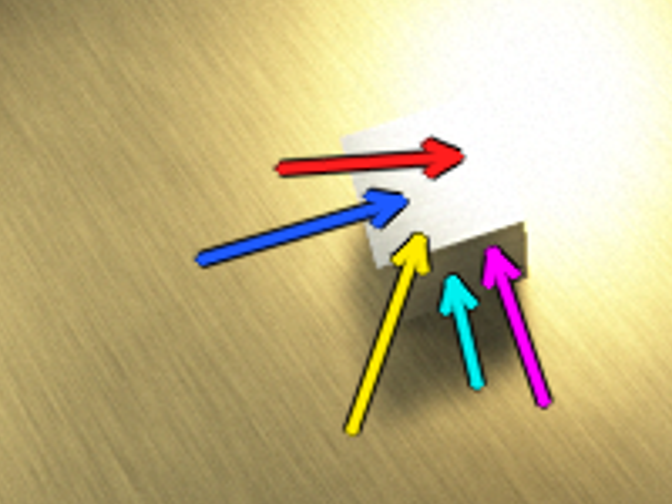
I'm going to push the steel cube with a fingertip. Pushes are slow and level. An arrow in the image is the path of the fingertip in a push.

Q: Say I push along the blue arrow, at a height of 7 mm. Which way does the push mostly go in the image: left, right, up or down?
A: right

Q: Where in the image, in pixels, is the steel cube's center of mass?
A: [436, 210]

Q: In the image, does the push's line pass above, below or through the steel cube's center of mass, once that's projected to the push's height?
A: Above it

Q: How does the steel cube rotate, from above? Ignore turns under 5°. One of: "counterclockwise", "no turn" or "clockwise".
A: clockwise
